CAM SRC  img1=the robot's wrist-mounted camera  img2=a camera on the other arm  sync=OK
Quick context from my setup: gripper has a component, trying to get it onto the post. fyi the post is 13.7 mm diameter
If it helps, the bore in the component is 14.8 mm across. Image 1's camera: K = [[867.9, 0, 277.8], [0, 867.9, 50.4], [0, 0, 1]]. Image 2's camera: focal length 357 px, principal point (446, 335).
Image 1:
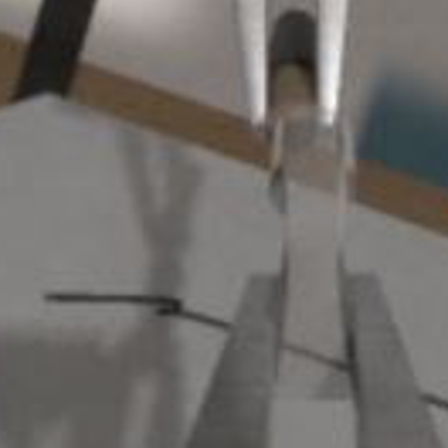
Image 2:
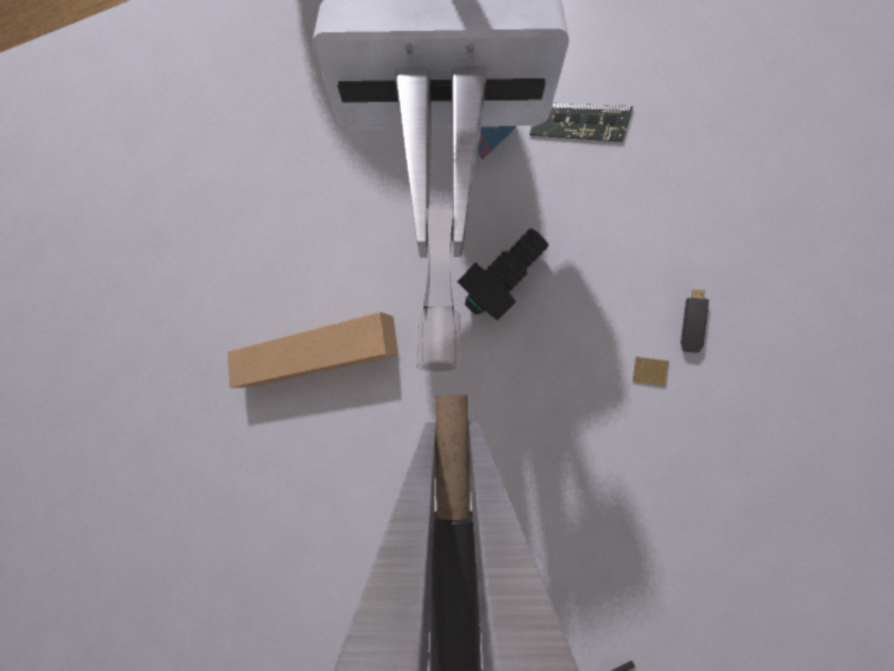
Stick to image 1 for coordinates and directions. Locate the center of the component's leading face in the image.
(312, 138)
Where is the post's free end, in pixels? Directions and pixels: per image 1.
(291, 128)
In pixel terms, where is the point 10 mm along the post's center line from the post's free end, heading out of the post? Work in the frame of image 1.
(290, 139)
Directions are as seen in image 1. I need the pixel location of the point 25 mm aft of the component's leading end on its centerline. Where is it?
(312, 191)
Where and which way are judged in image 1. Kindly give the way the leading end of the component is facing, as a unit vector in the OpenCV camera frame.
[0.04, -0.36, 0.93]
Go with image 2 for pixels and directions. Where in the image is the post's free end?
(451, 395)
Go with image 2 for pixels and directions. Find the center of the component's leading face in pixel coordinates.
(438, 367)
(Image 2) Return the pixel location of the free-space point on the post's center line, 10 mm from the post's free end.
(451, 371)
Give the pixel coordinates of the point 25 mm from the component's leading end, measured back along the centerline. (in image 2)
(439, 314)
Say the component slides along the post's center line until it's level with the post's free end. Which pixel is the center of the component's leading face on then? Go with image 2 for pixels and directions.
(439, 395)
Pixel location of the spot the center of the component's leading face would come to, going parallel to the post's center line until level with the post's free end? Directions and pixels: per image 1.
(312, 125)
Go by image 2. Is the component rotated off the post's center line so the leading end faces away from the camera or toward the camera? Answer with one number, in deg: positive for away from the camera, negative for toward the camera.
-10
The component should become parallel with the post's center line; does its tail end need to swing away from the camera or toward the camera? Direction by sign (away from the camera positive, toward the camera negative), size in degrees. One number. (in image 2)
-10
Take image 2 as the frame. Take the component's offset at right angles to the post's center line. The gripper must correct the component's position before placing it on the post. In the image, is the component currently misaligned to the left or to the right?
To the left
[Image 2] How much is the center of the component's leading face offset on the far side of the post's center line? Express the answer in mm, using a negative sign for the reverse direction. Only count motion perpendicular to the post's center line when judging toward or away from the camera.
-0.7
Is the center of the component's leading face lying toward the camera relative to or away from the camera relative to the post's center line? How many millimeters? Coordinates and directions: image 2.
0.7 mm toward
